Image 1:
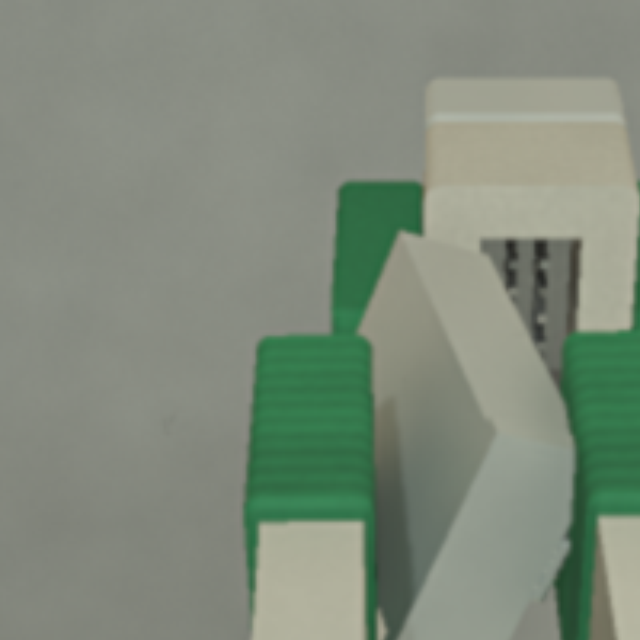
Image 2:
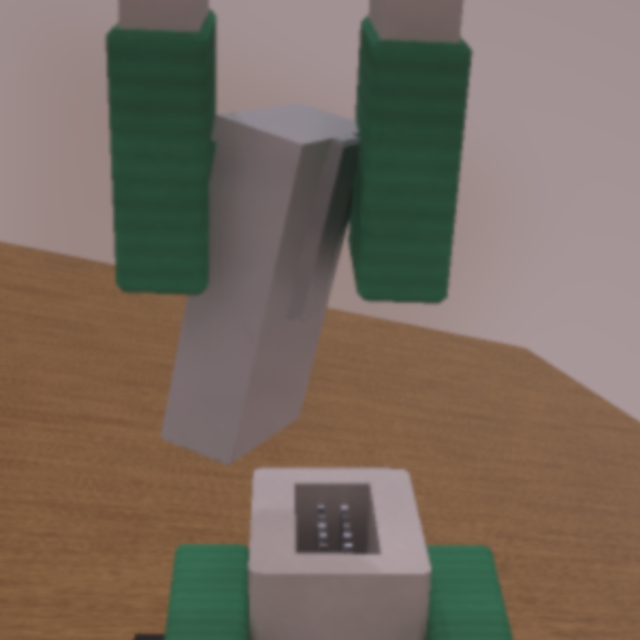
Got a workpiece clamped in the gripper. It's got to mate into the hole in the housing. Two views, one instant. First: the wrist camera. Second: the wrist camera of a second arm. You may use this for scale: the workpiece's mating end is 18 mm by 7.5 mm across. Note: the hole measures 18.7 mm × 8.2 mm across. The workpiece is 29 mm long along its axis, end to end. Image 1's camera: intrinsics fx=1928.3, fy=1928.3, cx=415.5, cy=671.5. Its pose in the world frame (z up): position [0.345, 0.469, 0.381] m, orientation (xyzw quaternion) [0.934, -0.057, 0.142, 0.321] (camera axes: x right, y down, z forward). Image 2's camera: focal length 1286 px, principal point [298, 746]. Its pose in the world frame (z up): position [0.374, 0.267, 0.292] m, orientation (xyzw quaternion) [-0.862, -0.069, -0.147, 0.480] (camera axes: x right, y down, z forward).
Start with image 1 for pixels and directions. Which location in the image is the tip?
[400, 340]

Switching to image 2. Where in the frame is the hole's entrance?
[335, 516]

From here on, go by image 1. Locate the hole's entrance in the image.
[527, 341]

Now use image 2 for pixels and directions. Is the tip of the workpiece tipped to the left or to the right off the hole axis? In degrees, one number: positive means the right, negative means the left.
-13

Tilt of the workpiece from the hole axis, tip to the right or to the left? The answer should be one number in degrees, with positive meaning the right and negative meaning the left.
-13

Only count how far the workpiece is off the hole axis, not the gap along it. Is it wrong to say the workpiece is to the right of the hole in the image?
Yes

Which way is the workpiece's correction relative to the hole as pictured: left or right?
Right

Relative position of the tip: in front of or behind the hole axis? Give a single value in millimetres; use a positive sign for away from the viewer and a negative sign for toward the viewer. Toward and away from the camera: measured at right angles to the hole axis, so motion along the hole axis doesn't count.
4.2

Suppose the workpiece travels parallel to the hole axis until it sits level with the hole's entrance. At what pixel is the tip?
[233, 500]

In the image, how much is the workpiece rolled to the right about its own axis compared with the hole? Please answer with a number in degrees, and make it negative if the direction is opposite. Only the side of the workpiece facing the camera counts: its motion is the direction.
-22

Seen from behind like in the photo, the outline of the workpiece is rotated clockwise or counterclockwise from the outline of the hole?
clockwise

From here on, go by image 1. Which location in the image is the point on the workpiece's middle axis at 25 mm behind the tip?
[477, 525]

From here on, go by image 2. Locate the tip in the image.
[232, 429]

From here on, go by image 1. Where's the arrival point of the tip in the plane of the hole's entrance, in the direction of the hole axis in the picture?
[401, 295]

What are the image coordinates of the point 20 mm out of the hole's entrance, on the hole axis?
[537, 471]

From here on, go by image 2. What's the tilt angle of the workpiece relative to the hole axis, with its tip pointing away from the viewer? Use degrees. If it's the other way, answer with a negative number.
2

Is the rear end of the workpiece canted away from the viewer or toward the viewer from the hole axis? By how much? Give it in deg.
toward, 2°

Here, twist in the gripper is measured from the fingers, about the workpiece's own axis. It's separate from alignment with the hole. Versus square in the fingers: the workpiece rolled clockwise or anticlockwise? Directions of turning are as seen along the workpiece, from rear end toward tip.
clockwise

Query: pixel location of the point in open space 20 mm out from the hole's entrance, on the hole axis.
[340, 316]

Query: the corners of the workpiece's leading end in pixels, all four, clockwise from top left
[160, 439], [235, 395], [298, 420], [229, 467]

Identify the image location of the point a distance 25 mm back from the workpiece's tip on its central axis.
[290, 172]
